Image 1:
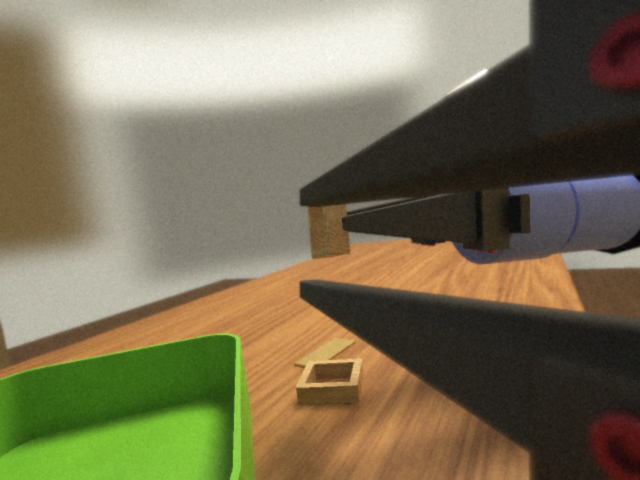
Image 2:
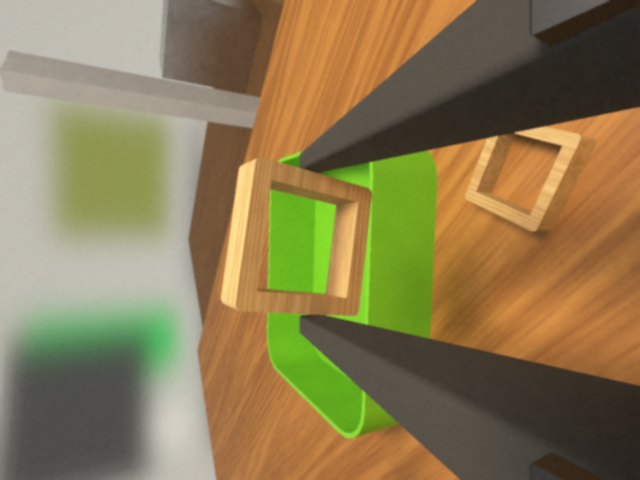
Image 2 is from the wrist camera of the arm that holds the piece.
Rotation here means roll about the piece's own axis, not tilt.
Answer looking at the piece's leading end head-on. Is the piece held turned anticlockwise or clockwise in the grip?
Anticlockwise

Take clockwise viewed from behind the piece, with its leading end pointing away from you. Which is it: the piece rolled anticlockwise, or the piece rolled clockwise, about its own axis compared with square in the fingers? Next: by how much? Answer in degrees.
Clockwise, 8°
